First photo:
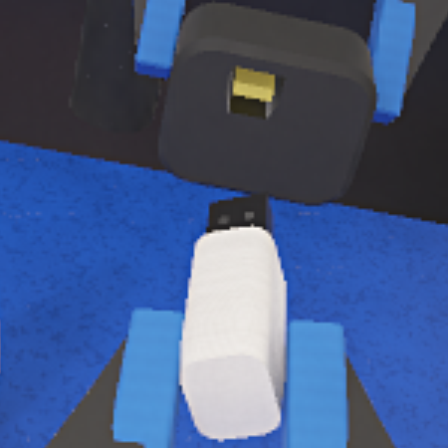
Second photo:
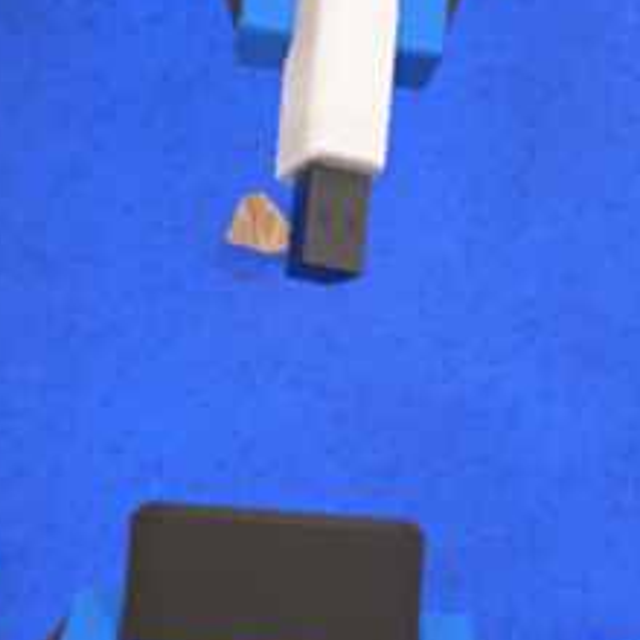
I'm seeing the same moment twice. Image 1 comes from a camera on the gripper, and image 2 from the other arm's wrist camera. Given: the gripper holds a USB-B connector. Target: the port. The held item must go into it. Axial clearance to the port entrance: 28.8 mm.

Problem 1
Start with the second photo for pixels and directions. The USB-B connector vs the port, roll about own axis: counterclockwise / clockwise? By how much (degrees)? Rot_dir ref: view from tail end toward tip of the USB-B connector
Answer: 26 deg counterclockwise
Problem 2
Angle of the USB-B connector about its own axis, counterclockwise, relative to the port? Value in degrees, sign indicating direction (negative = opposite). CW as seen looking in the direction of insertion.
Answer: 26
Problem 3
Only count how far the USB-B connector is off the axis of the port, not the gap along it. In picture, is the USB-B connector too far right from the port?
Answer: No
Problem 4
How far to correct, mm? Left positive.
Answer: -0.6 mm
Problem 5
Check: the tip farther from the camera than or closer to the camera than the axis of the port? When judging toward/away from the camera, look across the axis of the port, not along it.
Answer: Farther
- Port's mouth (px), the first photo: (252, 94)
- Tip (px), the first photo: (244, 218)
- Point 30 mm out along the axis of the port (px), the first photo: (247, 194)
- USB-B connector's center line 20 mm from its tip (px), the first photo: (237, 304)
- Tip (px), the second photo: (318, 276)
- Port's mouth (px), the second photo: (306, 514)
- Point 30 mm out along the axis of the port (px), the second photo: (325, 255)
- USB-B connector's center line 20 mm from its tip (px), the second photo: (333, 109)
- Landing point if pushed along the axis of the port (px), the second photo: (301, 515)
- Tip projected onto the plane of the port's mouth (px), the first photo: (249, 119)
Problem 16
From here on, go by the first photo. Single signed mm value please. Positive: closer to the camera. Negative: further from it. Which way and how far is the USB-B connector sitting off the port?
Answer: -4.6
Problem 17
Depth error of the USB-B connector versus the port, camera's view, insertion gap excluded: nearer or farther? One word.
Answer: farther
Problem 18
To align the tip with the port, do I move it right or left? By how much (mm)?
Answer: 0.3 mm right
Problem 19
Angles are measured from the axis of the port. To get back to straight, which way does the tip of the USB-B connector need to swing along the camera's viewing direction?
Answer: Toward the camera
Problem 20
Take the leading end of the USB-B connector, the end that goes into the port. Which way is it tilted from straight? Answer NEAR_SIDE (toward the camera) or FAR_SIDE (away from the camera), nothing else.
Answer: FAR_SIDE
